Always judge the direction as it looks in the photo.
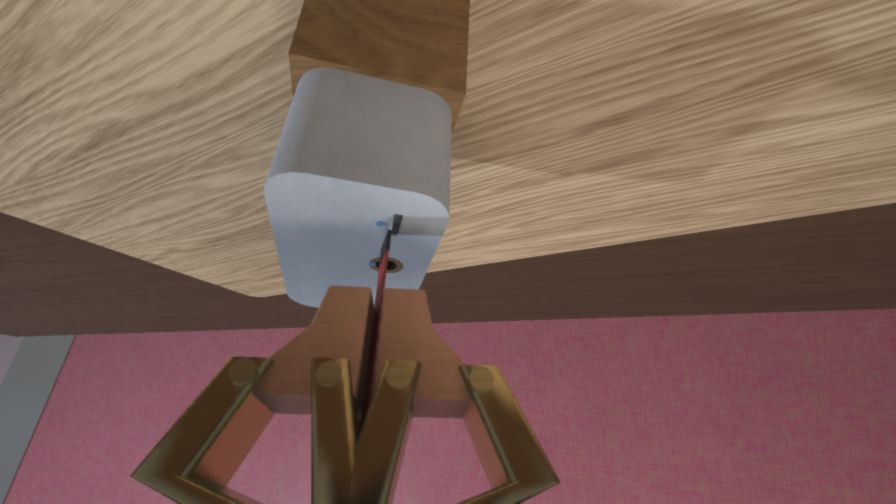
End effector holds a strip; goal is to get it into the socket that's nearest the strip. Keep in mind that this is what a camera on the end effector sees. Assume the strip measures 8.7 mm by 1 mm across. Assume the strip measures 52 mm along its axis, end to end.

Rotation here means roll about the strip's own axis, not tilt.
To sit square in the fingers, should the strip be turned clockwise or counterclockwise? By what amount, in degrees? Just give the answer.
15° counterclockwise
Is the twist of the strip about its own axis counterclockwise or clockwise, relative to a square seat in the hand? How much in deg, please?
15° clockwise
